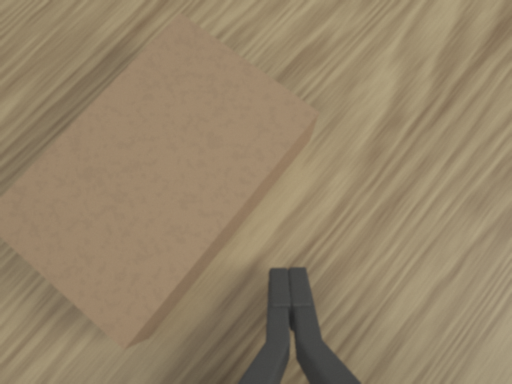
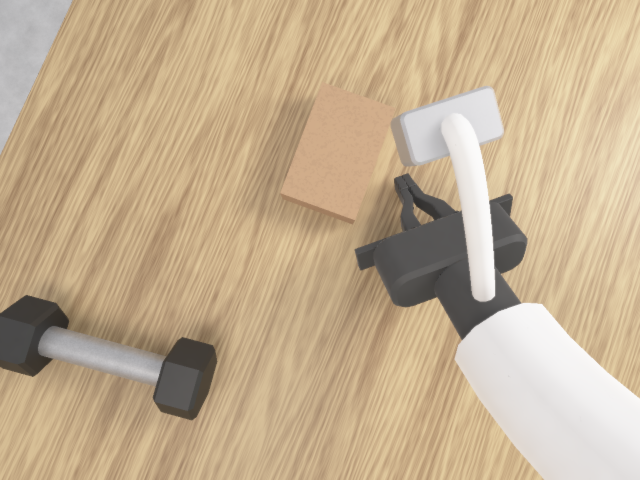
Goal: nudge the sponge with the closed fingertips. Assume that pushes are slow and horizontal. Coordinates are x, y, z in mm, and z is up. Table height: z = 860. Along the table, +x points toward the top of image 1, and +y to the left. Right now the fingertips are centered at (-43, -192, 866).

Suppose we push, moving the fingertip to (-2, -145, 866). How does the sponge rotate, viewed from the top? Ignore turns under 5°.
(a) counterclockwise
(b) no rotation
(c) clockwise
b
